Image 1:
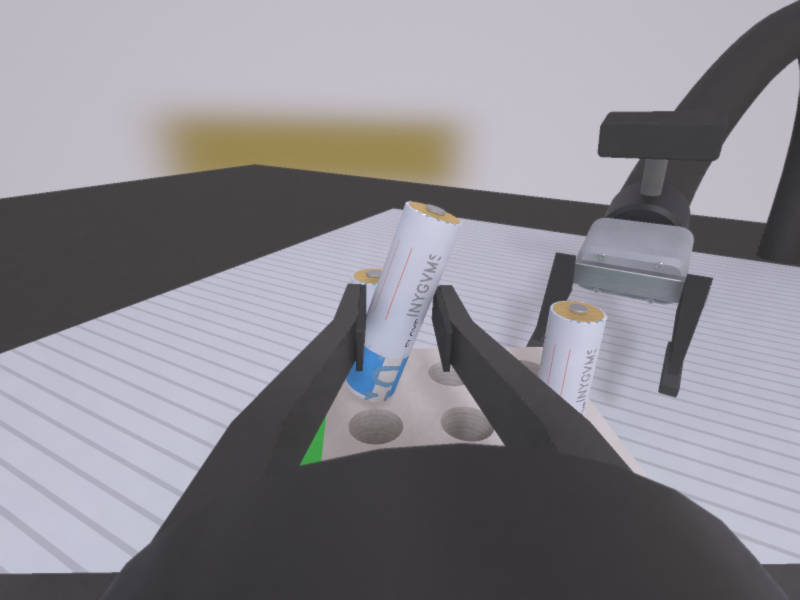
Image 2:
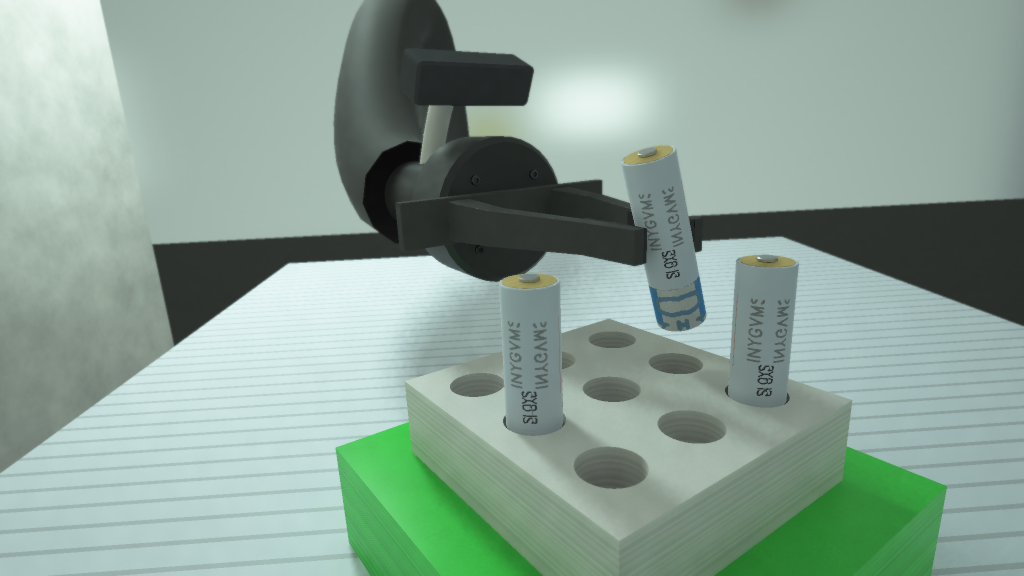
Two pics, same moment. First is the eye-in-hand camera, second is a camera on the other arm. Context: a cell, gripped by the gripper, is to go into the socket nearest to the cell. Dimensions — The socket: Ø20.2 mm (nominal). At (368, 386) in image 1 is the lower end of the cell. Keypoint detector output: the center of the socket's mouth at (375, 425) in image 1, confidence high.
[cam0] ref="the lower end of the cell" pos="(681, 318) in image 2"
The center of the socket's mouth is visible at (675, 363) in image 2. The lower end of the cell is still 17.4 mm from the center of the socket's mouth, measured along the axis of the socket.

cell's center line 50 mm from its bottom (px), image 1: (417, 257)
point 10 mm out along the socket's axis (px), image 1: (376, 403)
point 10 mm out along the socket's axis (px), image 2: (676, 338)
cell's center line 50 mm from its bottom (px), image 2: (656, 196)
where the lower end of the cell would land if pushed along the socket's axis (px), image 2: (679, 361)
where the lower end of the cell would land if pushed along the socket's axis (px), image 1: (368, 425)

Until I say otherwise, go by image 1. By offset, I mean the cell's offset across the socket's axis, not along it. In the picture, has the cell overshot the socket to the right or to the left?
It has overshot to the left.

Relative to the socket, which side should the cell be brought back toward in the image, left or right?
Right

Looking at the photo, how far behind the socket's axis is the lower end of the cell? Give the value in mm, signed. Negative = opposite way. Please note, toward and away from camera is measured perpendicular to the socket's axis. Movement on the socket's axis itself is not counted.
-0.2
